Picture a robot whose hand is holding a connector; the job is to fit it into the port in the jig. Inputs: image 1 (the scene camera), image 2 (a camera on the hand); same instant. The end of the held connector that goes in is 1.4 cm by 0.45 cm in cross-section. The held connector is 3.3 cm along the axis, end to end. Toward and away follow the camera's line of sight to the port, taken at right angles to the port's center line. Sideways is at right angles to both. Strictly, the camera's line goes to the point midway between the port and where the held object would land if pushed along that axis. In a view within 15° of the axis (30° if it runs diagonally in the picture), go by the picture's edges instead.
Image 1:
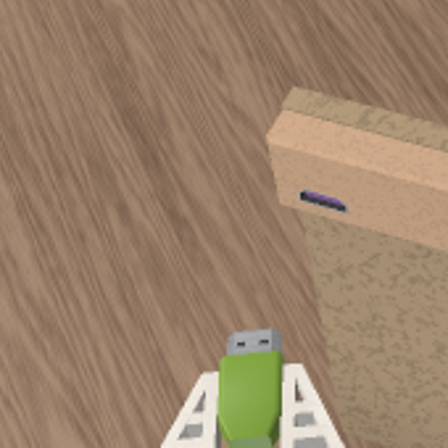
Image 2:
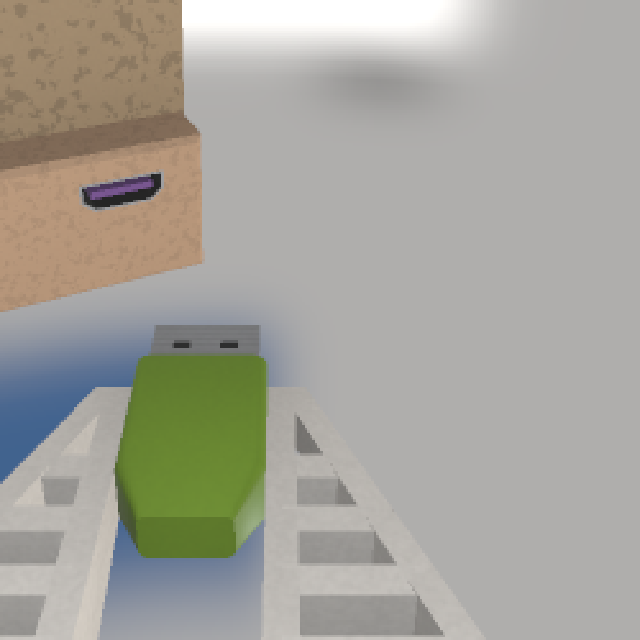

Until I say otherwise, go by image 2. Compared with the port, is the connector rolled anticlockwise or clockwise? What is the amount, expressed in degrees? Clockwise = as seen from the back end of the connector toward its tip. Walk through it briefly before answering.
Across its tip, its midline runs from (156, 338) to (260, 338)
Matched to the port, that would run from (156, 337) to (260, 338)
So it's rolled about 1° anticlockwise
So: 1° anticlockwise
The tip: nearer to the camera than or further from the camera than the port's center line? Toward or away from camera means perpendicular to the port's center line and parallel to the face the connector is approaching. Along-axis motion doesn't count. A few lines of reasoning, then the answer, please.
Image 2: tip at (208, 338), port at (122, 192)
Image 1: tip at (254, 334), port at (322, 200)
Let g be the gap along the axis, d the offset away from image 2's camera, and s the offset to the right in image 2
s ≈ -1.2 mm
In image 2 it looks 22.8 mm out along the axis: 0.55 g + 0.84 d + 0.01 s = 22.8
In image 1 it looks 38.4 mm out along the axis: 0.83 g - 0.34 d + 0.43 s = 38.4
Solving: g = 45.7 mm, d = -2.8 mm
So: Nearer
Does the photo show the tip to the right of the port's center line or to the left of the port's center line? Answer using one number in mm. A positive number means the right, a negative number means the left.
-1.2
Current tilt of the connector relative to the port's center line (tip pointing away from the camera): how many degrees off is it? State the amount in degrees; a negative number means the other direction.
12
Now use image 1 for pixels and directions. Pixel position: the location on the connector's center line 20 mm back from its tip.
(252, 400)
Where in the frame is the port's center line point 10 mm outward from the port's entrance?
(306, 227)
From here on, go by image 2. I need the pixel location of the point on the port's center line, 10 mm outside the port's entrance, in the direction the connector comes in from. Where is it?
(140, 219)
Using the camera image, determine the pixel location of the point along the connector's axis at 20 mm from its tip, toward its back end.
(196, 445)
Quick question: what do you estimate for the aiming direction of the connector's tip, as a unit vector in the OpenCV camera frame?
[0.00, -0.42, 0.91]
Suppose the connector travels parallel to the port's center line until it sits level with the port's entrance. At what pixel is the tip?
(110, 185)
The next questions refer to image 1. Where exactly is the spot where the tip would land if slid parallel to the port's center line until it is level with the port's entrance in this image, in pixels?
(330, 206)
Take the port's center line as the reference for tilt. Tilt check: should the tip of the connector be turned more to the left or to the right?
right
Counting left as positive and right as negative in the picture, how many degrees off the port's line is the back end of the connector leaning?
-23°
